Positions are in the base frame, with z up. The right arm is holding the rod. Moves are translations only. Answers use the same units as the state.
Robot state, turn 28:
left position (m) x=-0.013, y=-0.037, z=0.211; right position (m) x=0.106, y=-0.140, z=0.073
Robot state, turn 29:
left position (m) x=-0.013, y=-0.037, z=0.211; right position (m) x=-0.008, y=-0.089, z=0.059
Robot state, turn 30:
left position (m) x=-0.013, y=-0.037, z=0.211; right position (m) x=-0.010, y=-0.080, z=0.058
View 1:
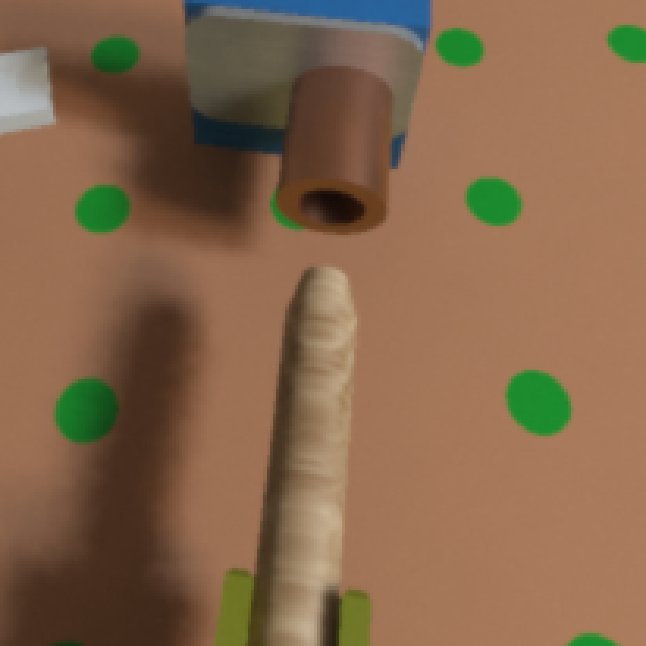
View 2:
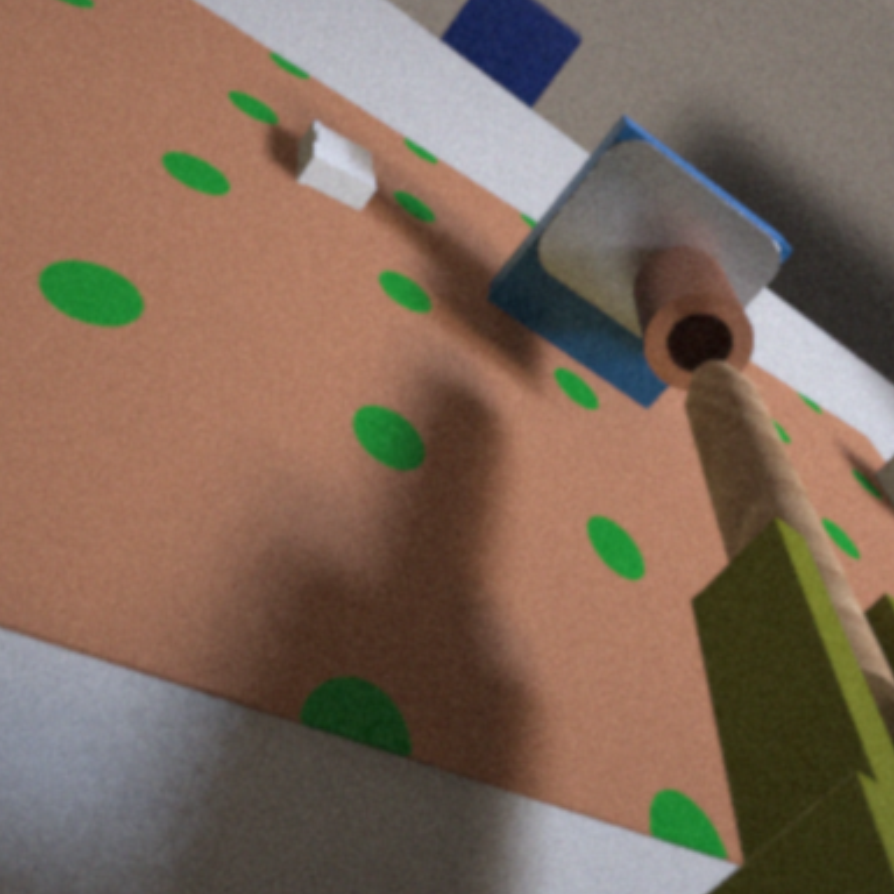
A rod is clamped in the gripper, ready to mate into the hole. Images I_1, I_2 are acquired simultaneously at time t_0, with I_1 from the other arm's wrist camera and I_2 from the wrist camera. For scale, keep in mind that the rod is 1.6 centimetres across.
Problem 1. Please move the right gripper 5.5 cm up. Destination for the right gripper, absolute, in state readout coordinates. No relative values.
x=-0.010, y=-0.080, z=0.113
